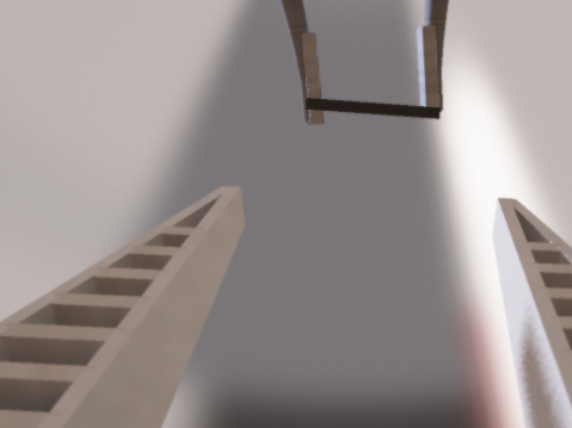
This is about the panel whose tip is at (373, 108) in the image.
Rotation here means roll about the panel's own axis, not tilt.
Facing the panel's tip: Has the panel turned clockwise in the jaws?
Yes

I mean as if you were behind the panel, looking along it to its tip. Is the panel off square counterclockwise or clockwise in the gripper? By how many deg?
8° counterclockwise
